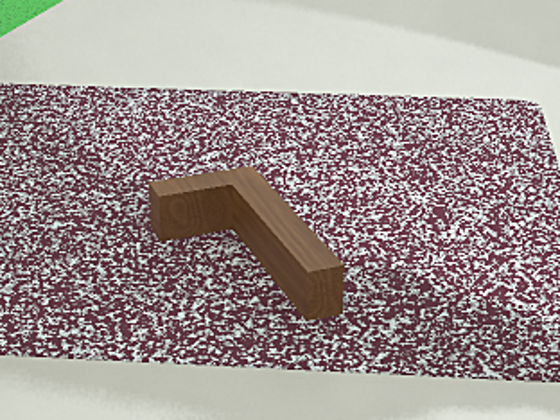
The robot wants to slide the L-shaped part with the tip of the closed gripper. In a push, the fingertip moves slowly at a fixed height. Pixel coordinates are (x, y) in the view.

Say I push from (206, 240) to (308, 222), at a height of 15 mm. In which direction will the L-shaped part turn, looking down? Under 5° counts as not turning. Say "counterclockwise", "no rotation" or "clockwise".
counterclockwise
